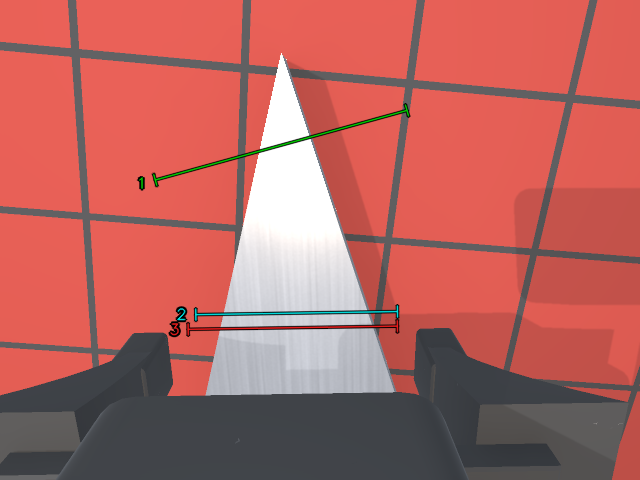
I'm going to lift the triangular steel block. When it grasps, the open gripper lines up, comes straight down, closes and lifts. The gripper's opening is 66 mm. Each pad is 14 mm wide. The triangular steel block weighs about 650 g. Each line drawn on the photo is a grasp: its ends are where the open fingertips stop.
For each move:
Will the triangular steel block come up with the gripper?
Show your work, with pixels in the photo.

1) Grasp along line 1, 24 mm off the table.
Open fingertips: [155, 179] and [406, 110]
Way in: clear.
Between the pads: nothing. They close 4 mm short of it.
Answer: No.
